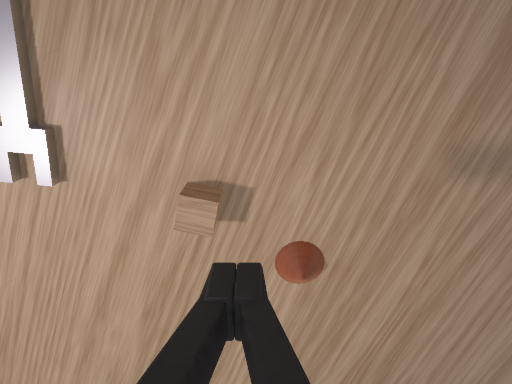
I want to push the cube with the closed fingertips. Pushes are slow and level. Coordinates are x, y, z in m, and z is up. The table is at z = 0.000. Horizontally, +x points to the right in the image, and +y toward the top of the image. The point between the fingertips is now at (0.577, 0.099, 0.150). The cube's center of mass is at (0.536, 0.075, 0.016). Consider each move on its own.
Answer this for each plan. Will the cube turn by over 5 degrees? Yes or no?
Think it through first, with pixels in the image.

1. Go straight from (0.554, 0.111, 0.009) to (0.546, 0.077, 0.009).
Center of mass: (199, 208)
Path: (219, 165) to (212, 204)
Looking along the push, its line passes 0.010 m left of the center of mass.
Pushing on the left turns it clockwise.
Answer: Yes

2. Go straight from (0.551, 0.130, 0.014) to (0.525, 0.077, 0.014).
Center of mass: (199, 208)
Path: (214, 144) to (186, 206)
Looking along the push, its line passes 0.011 m right of the center of mass.
Pushing on the right turns it counterclockwise.
Answer: Yes
